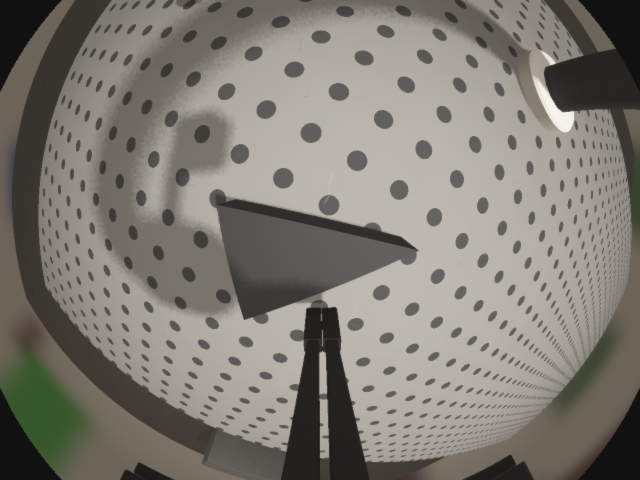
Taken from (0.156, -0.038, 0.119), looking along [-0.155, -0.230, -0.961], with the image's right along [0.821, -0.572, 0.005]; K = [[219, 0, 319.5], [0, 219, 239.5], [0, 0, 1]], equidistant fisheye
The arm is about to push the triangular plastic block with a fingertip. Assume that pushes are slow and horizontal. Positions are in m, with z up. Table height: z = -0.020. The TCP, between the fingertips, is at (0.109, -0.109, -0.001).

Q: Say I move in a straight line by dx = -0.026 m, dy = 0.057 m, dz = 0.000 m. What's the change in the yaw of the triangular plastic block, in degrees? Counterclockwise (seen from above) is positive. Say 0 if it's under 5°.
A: -35
